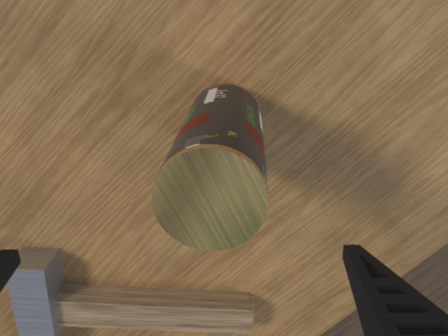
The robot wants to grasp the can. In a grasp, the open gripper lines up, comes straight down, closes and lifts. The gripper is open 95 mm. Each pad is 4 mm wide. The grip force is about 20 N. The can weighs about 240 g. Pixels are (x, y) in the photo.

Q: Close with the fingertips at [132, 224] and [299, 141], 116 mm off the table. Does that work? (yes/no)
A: yes
